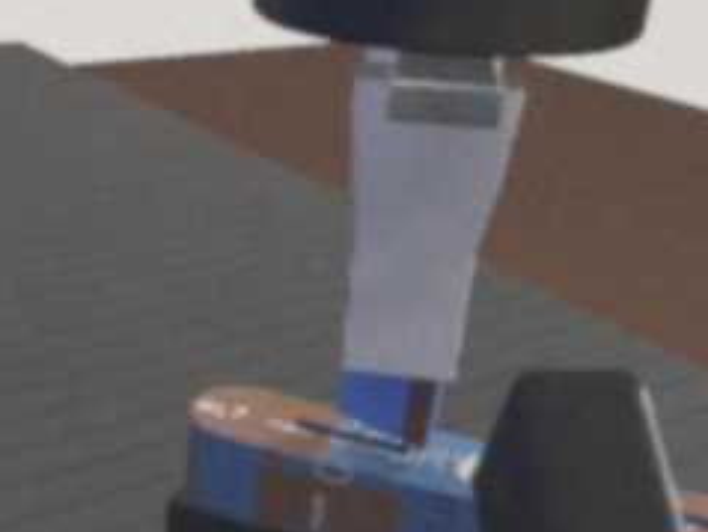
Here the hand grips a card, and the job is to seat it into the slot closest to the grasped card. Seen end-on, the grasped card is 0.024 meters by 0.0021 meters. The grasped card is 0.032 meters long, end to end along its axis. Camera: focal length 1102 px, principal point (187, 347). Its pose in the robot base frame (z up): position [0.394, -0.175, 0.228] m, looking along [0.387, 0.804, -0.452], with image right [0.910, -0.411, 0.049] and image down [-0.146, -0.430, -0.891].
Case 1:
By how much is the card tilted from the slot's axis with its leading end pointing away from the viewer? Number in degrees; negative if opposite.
-4
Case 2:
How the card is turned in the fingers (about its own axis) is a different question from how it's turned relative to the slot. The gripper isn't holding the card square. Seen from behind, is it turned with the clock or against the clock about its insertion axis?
It's turned with the clock.
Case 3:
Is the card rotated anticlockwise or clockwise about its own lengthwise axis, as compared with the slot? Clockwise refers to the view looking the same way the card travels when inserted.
Clockwise
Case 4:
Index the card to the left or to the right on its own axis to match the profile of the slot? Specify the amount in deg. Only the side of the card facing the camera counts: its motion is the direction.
Right, 20°
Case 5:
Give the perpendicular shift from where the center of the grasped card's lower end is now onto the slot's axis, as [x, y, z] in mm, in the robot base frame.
[-4.7, 3.8, 0.0]
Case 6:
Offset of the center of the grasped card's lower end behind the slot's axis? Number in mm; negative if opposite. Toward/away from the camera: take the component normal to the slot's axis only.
0
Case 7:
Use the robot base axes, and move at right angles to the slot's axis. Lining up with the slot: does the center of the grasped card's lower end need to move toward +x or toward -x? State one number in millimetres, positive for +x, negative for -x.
-5
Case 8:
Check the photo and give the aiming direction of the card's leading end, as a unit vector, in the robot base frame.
[-0.07, -0.04, -1.00]
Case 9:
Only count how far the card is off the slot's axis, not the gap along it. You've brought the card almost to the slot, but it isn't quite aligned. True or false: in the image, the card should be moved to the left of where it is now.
True
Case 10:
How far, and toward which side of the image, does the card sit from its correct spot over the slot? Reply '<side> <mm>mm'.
right 6mm
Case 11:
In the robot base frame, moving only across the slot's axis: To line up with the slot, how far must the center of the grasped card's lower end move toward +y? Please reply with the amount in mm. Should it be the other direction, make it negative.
4
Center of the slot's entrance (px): (351, 436)
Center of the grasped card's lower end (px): (380, 429)
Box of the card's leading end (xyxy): [333, 408, 429, 451]
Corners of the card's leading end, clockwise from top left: (333, 411), (338, 408), (429, 449), (424, 451)
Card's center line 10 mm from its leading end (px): (387, 389)
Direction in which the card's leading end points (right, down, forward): [-0.10, 0.91, 0.39]
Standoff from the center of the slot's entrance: 3 mm
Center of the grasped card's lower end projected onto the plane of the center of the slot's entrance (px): (378, 441)
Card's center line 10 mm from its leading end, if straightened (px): (385, 390)
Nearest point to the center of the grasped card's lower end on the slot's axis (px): (352, 425)
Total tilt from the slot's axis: 5°
